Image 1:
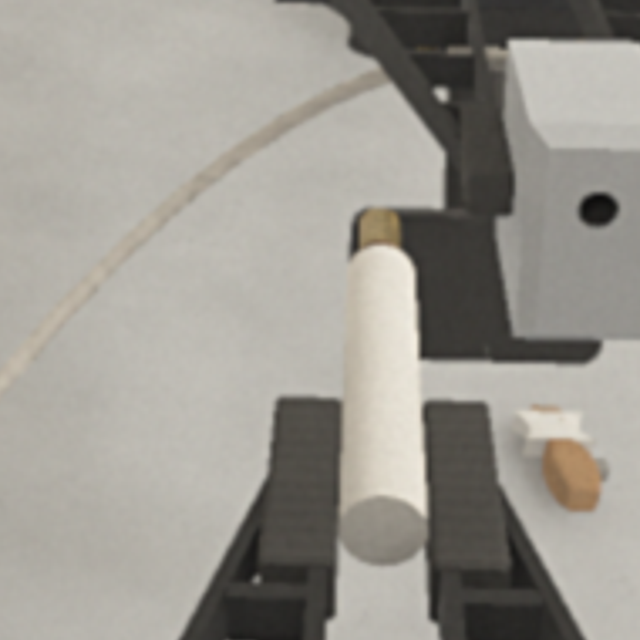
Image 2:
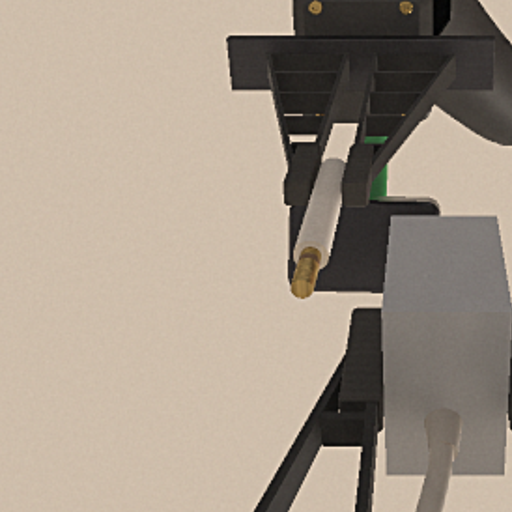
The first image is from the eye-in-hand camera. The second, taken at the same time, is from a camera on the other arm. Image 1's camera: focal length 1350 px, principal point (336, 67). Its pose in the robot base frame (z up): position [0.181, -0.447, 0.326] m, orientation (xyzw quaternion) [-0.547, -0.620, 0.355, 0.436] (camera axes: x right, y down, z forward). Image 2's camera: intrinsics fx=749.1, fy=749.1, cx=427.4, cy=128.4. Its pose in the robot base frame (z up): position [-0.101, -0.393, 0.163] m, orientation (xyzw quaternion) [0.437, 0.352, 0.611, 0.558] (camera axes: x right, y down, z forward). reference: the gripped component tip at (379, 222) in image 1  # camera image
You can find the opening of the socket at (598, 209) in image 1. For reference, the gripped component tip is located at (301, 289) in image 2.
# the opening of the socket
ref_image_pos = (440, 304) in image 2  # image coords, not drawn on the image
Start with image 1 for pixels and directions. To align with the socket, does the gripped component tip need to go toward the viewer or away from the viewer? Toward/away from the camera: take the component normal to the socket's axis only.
away
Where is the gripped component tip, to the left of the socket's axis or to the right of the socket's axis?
left
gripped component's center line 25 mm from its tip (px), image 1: (380, 334)
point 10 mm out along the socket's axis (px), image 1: (611, 248)
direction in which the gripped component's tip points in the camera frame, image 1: [0.02, -0.38, 0.92]
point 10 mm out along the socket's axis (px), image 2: (440, 275)
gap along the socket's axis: 6 mm
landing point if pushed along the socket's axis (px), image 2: (297, 306)
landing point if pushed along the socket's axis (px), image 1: (379, 201)
